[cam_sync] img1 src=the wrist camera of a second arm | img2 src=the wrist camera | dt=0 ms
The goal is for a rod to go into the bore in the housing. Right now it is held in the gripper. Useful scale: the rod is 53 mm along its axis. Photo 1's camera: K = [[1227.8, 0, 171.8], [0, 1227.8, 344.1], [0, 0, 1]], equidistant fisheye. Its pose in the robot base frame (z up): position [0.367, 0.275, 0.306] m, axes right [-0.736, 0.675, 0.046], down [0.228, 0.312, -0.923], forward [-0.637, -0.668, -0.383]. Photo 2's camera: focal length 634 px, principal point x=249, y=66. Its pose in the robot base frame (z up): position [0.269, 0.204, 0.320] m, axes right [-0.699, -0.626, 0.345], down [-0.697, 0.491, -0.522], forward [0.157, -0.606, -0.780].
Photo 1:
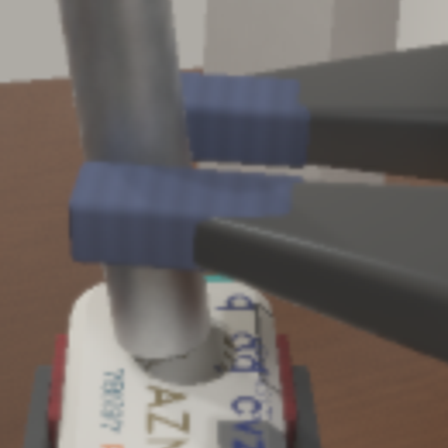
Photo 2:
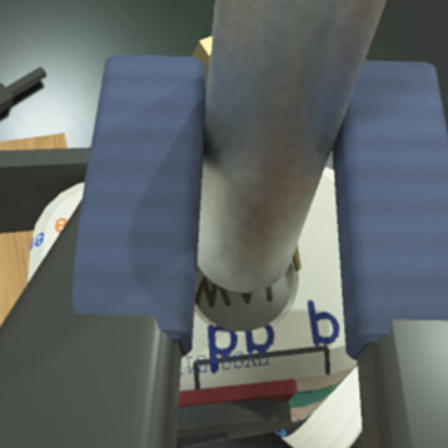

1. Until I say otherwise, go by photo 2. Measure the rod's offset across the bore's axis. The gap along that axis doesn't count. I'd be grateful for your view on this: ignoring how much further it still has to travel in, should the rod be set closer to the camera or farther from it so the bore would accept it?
closer
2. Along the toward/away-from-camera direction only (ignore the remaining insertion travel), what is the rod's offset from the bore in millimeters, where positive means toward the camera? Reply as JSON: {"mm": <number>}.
{"mm": -3.0}
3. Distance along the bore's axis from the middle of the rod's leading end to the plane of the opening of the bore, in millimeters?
1.6 mm
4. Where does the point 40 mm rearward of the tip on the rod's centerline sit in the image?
x=293, y=19
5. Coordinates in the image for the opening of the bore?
x=241, y=275
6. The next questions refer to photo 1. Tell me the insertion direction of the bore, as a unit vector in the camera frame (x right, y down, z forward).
[0.00, 0.75, 0.66]
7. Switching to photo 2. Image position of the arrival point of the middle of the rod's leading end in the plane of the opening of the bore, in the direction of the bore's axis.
x=242, y=251
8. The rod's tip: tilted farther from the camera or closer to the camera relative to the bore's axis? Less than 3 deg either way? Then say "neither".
Closer
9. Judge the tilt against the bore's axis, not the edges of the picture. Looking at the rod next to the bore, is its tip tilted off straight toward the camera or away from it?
Its tip is tilted off toward the camera.
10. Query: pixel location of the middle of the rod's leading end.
x=242, y=247
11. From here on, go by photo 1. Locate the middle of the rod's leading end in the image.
x=164, y=337
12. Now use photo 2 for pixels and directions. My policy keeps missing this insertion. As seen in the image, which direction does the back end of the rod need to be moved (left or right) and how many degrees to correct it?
Left, 5 degrees
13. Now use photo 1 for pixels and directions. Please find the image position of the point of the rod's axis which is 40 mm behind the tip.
x=121, y=49
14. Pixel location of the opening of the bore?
x=186, y=348
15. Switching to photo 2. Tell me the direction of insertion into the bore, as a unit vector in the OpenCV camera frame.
[-0.02, 0.57, 0.82]
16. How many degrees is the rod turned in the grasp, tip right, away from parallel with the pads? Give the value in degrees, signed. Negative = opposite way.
-5
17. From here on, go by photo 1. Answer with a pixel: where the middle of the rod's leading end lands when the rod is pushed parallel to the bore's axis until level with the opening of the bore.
x=164, y=346
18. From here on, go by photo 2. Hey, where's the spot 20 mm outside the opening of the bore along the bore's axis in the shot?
x=244, y=215
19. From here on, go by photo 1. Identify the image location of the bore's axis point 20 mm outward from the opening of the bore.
x=188, y=222
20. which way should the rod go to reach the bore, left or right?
right
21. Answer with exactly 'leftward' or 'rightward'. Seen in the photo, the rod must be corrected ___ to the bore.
rightward
